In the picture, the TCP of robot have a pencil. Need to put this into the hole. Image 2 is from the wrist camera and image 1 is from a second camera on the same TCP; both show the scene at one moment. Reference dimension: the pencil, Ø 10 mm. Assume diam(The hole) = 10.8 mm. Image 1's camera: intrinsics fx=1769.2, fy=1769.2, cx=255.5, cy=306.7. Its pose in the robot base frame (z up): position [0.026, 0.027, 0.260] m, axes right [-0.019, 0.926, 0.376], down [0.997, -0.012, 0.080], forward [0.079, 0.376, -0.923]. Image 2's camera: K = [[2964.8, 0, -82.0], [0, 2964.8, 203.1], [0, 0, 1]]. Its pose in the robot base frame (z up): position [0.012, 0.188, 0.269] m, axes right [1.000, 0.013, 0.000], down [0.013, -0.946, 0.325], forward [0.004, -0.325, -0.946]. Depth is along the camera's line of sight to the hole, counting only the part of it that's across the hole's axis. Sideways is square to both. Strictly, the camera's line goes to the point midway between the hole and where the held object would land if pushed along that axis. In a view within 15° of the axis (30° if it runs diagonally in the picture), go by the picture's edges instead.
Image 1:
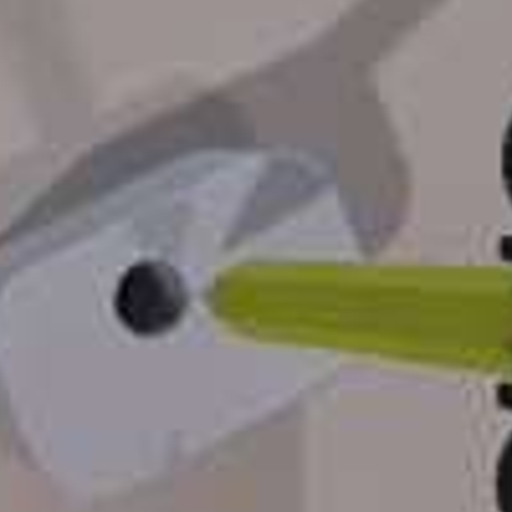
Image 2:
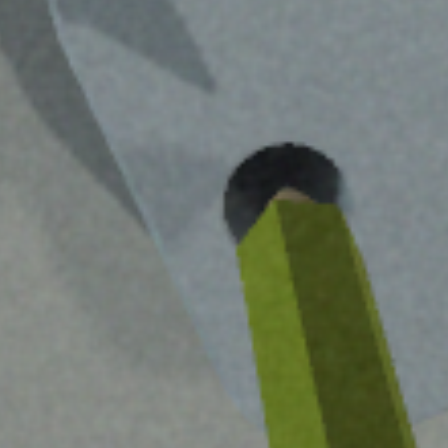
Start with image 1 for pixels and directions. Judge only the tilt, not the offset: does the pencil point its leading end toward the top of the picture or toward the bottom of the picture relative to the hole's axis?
down
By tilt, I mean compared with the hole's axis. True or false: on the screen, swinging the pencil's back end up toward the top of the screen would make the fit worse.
True
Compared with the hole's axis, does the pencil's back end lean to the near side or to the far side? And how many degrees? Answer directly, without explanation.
near side, 1°
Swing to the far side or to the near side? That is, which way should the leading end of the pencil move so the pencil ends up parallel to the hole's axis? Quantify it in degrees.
near side, 1°
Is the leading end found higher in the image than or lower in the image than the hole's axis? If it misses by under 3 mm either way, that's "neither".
neither
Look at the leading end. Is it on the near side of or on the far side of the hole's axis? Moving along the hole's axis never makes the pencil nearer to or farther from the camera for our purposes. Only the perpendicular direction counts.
far side
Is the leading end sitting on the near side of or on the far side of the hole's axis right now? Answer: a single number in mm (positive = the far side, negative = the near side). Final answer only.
3.8
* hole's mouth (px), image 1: (152, 299)
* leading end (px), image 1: (204, 294)
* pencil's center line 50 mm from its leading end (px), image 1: (363, 308)
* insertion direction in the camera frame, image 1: [-0.38, -0.08, 0.92]
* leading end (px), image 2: (285, 191)
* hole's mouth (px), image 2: (286, 204)
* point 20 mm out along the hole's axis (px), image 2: (315, 286)
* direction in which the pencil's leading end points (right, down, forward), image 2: [0.04, -0.33, 0.94]
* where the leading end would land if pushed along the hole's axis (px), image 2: (273, 157)
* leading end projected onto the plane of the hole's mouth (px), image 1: (181, 289)
